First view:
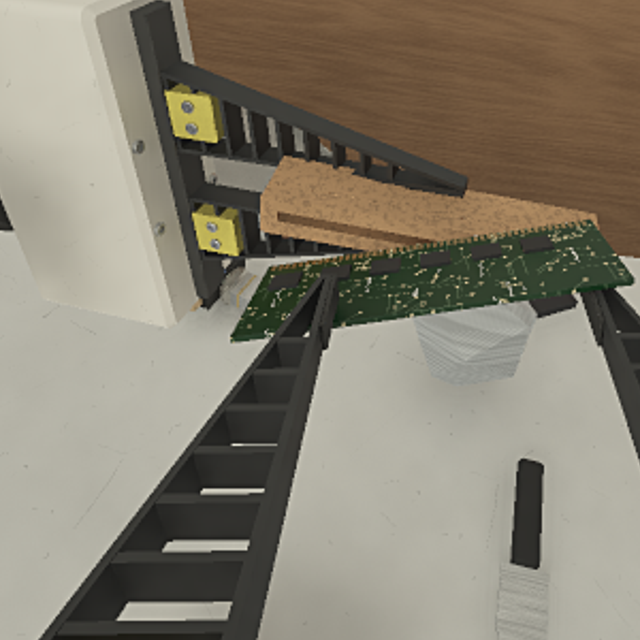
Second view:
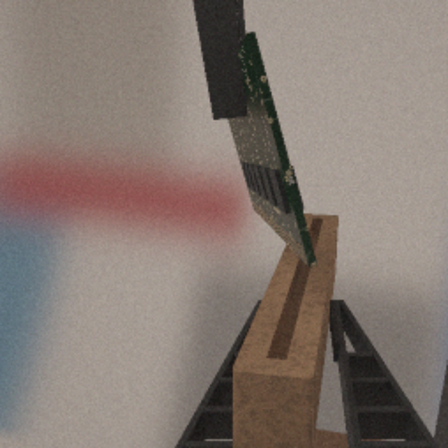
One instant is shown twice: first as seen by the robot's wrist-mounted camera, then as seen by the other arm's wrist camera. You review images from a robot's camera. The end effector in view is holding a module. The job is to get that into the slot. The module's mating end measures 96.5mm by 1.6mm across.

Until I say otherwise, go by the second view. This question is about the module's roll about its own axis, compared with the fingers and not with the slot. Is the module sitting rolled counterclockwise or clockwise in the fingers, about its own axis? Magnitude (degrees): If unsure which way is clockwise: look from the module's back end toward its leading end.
8 degrees counterclockwise
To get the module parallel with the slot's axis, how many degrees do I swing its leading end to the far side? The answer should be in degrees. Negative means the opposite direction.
6
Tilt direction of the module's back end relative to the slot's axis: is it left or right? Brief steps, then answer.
Leading end at (275, 228)
20 mm back along its center line: (254, 156)
If it were straight, that would be at (276, 154)
The difference has a component of 22.0 px left
At about 3.85 px/mm, that's 22.0 / 3.85 = 5.7 mm
Its back end leans asin(5.7 / 20) = 17° that way, so its leading end points right
So: Left
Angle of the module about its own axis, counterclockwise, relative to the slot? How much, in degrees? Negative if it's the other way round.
18
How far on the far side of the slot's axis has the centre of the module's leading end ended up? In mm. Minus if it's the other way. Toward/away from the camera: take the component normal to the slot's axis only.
0.2
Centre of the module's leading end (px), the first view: (429, 245)
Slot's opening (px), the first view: (431, 244)
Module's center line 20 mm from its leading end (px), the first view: (430, 273)
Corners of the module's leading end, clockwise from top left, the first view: (277, 264), (581, 220), (582, 225), (278, 269)
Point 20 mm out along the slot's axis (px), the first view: (424, 287)
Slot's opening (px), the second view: (304, 265)
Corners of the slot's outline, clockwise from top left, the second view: (312, 218), (323, 218), (287, 358), (266, 357)
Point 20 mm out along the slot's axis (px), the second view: (306, 194)
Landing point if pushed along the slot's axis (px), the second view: (274, 264)
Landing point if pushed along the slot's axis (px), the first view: (432, 224)
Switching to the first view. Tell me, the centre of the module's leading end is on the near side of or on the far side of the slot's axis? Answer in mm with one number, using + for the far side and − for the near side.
-8.1
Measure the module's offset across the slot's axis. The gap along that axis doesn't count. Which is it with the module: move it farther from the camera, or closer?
Move it farther from the camera, 8.1 mm.
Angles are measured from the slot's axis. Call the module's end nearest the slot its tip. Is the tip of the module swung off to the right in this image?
No.
